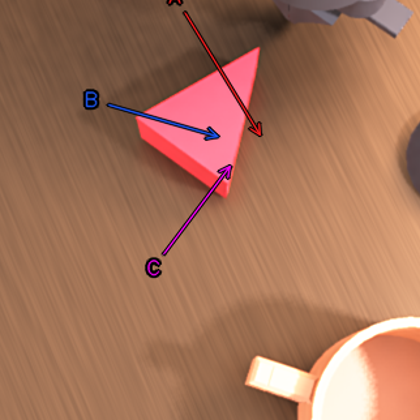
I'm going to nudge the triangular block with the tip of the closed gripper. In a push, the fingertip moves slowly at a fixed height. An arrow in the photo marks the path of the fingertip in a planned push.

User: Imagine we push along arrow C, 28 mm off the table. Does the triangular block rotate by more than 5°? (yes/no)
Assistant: yes
